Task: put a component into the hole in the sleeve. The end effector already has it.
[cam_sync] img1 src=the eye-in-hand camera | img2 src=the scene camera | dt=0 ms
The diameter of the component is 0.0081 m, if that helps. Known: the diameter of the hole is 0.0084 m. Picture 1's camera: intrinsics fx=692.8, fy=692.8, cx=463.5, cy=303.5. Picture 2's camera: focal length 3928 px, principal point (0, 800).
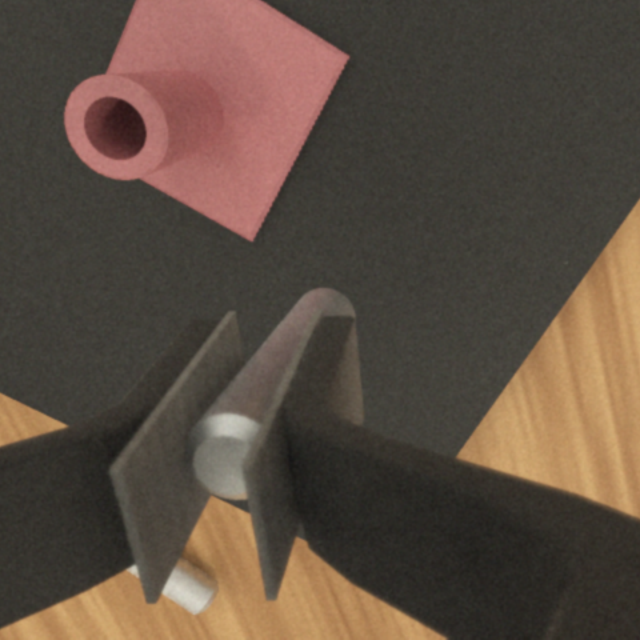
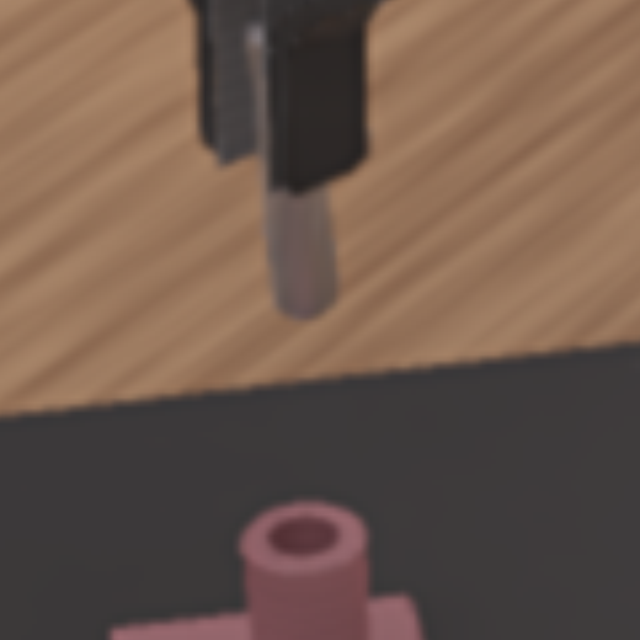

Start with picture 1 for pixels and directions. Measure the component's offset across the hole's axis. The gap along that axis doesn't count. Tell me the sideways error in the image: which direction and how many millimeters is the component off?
Right, 28.4 mm
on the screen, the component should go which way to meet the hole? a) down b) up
b
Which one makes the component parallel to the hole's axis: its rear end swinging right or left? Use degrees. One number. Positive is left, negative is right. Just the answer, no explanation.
-1
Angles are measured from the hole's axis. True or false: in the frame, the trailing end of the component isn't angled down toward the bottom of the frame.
True
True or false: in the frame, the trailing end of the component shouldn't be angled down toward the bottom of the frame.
False
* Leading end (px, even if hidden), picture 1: (327, 313)
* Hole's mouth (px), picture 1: (115, 128)
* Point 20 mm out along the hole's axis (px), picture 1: (26, 150)
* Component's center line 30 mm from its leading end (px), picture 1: (260, 415)
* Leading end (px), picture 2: (306, 307)
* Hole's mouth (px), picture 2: (304, 536)
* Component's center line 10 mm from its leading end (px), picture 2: (299, 236)
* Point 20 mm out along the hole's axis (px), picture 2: (294, 385)
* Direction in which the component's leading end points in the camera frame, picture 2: [0.13, 0.76, 0.64]
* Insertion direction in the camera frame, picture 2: [0.10, 0.79, 0.61]
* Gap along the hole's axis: 7.9 mm
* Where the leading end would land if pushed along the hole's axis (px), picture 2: (309, 363)
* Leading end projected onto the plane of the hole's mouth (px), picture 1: (337, 294)
